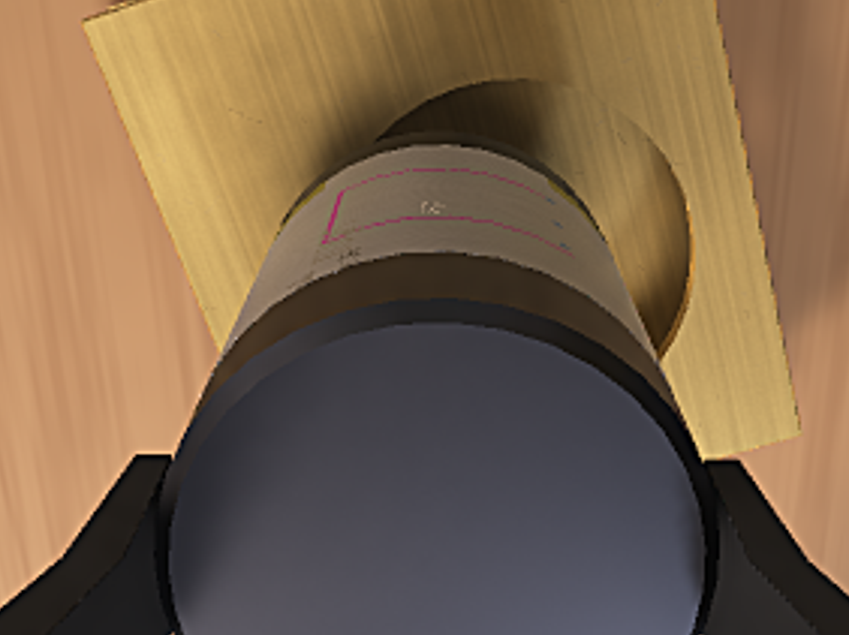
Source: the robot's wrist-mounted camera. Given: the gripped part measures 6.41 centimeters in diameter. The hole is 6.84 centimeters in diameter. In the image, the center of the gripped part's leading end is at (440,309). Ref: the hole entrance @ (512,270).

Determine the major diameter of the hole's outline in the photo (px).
368 px

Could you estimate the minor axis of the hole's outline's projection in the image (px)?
356 px

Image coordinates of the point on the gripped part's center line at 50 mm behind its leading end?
(439,413)

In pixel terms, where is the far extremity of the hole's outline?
(523,437)

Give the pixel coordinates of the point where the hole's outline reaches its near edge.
(499,79)

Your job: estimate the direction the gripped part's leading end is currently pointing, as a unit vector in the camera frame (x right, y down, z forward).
[-0.02, -0.45, 0.89]

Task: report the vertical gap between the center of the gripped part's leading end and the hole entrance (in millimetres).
8.5 mm

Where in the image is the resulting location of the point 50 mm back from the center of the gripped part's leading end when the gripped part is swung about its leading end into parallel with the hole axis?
(439,417)

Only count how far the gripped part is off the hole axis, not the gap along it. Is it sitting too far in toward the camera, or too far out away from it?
Too far out away from it

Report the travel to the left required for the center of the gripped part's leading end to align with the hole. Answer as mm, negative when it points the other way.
-13.8

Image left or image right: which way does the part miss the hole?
Image left
